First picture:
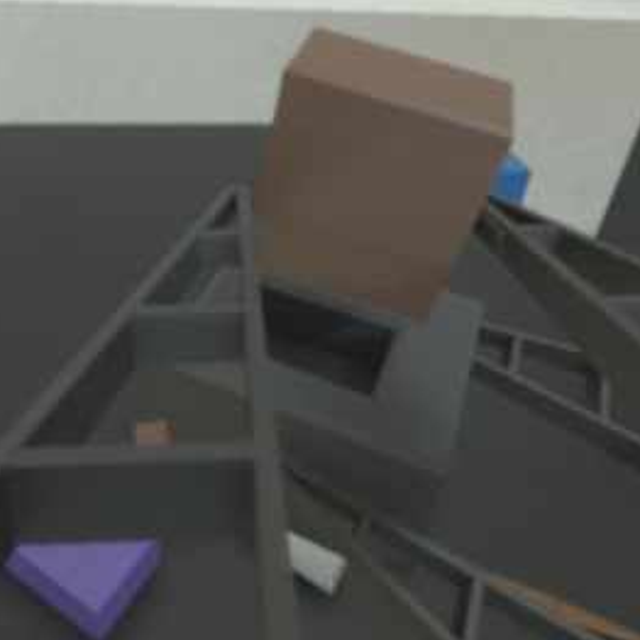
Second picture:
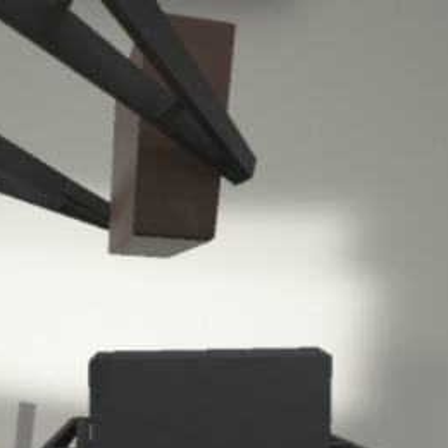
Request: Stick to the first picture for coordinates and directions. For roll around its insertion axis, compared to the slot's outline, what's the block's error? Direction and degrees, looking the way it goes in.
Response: Counterclockwise 6°

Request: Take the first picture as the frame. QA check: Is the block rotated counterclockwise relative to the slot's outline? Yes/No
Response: Yes

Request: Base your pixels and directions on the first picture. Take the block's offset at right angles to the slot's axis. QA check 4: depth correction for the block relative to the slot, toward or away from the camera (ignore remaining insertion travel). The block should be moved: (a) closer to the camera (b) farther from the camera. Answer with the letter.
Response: b

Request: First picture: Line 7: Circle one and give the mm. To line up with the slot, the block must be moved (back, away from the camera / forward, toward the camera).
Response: Back, away from the camera, 5.8 mm

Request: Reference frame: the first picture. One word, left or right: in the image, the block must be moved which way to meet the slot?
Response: left

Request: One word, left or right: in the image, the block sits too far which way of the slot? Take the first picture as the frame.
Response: right

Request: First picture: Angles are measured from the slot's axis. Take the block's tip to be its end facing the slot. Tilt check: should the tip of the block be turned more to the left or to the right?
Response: right

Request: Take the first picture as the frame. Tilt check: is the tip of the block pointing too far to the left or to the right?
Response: left

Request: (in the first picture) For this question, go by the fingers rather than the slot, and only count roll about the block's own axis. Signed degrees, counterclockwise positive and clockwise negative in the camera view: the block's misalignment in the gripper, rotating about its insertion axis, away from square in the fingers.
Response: -21°

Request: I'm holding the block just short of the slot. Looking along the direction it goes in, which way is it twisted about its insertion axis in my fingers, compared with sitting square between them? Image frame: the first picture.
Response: Clockwise

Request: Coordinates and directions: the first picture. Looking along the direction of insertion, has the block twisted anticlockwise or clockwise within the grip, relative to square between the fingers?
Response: clockwise
